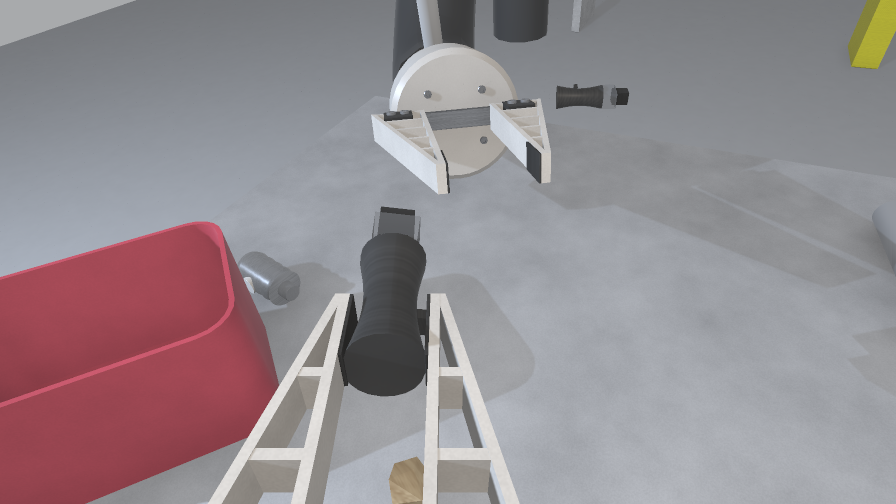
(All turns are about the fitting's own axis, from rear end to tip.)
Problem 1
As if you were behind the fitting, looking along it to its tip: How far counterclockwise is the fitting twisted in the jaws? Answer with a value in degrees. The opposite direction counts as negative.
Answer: -9
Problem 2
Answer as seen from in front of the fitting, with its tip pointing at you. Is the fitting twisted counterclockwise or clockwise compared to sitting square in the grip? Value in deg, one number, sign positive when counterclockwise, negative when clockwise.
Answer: 9
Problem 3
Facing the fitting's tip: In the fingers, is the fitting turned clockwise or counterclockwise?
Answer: Counterclockwise
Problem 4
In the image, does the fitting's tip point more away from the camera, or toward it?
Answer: Away
